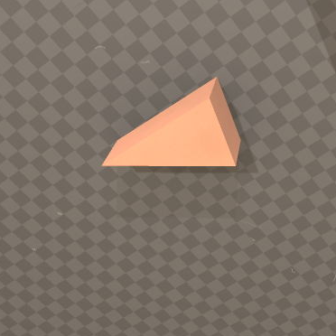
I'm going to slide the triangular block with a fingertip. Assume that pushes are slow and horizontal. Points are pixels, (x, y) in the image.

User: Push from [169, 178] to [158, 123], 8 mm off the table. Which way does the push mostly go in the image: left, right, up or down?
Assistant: up

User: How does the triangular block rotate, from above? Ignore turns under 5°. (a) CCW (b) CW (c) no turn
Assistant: b
